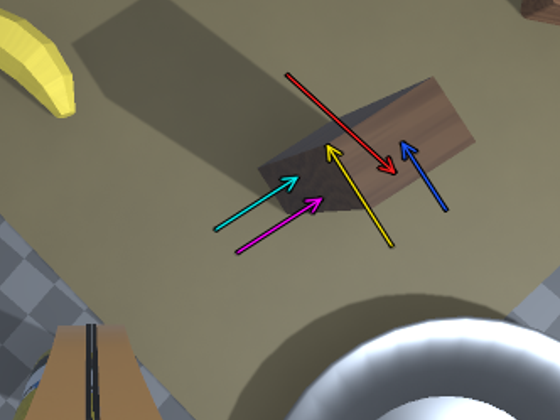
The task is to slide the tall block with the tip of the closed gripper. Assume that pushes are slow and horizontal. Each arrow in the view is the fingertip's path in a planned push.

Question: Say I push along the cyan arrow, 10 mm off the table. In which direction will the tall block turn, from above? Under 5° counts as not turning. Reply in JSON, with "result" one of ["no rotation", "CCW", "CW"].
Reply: {"result": "no rotation"}
